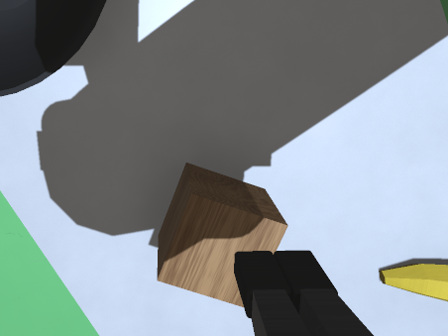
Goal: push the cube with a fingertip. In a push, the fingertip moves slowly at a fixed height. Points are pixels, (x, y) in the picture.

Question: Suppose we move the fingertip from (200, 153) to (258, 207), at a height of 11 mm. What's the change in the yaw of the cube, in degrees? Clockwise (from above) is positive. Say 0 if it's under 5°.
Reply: 15
